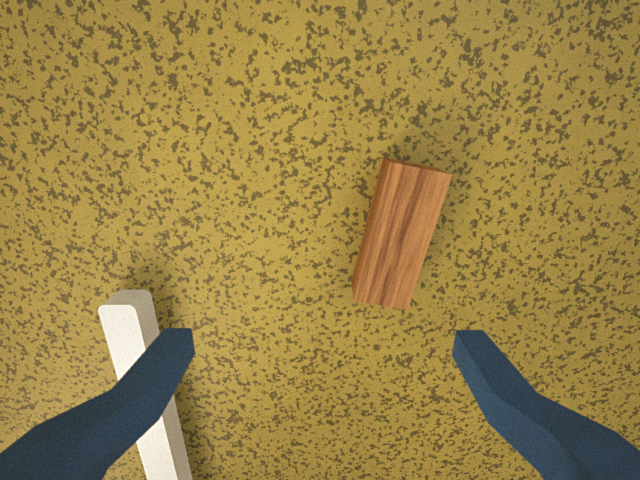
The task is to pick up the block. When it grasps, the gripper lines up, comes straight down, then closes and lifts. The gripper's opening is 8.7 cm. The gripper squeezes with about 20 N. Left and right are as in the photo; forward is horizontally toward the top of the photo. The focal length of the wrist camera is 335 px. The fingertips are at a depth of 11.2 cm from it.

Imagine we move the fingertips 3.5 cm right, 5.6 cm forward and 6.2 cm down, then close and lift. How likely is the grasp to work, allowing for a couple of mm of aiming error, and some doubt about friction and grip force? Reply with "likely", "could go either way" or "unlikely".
unlikely
